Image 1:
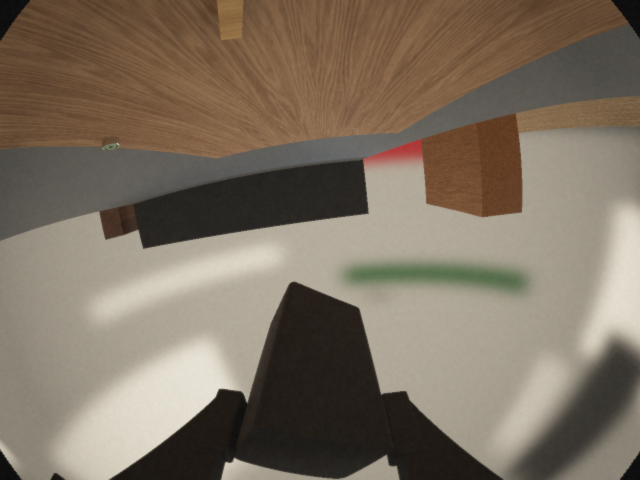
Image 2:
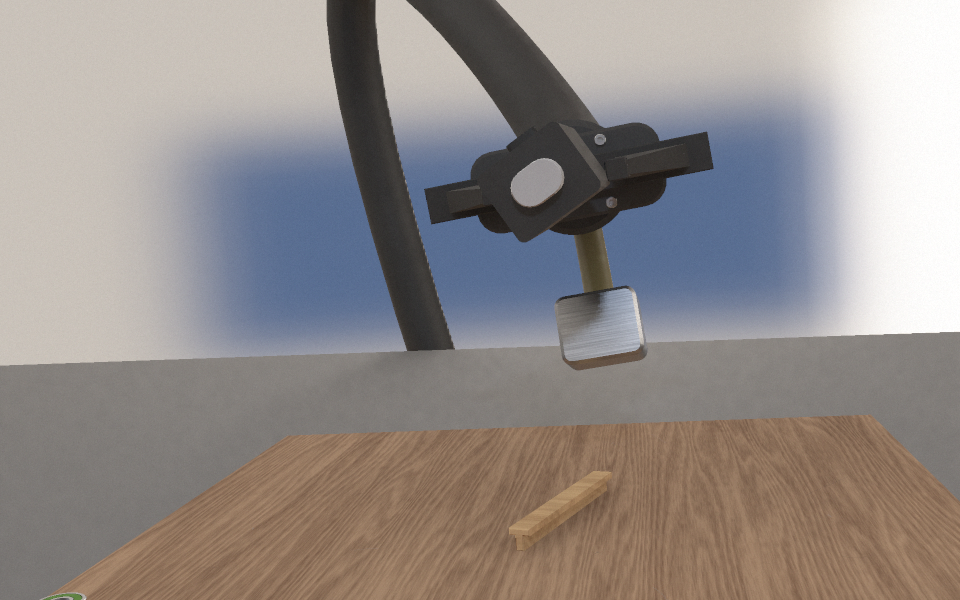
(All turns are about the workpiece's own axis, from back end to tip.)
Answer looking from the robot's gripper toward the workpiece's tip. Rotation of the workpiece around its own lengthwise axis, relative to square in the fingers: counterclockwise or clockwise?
clockwise
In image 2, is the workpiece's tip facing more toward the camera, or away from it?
toward
